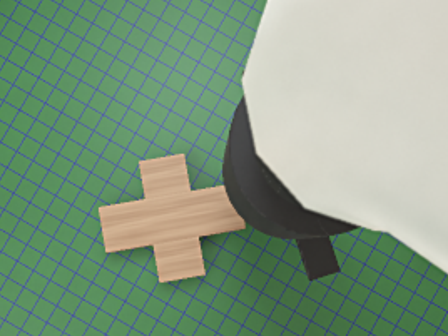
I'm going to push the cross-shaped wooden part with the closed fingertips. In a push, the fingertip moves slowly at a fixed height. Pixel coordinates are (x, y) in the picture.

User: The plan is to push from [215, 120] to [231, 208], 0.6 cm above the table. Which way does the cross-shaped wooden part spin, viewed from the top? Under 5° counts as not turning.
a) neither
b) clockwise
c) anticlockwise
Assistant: b
